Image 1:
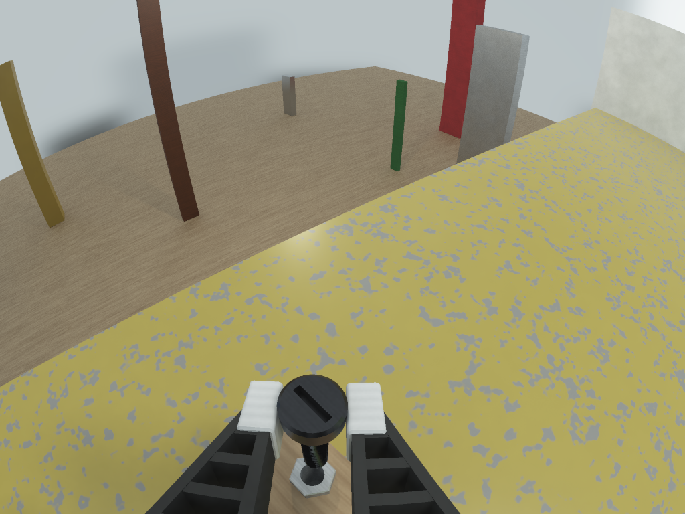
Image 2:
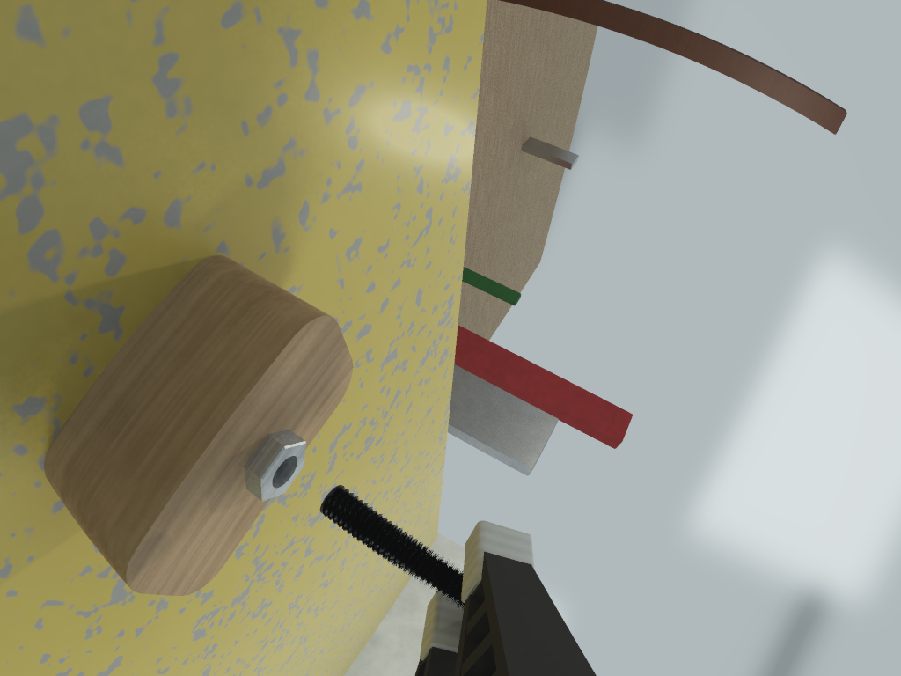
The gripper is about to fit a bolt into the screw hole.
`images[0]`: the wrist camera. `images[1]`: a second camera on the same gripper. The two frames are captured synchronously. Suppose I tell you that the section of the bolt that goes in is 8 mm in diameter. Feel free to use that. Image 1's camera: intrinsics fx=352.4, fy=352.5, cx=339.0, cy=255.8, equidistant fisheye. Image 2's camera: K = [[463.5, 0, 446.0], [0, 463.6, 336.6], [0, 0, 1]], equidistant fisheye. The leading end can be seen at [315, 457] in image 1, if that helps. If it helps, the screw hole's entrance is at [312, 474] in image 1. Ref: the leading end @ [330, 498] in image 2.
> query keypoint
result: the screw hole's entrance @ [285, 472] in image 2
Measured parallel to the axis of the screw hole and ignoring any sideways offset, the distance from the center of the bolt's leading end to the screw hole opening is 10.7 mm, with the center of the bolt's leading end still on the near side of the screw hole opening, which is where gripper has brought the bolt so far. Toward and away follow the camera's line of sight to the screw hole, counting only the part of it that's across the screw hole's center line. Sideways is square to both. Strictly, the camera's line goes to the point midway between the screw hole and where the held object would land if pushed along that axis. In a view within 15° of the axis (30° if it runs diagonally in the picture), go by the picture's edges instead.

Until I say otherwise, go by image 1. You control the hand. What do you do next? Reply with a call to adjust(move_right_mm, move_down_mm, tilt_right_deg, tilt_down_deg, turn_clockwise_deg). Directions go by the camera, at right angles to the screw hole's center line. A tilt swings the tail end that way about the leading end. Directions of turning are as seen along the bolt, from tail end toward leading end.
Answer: adjust(-1.7, 3.2, -2, -2, 0)
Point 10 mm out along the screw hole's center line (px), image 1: [310, 467]
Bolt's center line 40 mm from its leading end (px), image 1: [312, 412]
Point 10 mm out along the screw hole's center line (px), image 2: [321, 498]
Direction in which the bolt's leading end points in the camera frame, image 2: [-0.83, -0.48, 0.27]
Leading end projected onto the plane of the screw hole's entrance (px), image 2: [293, 471]
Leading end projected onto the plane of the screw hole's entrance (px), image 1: [317, 466]
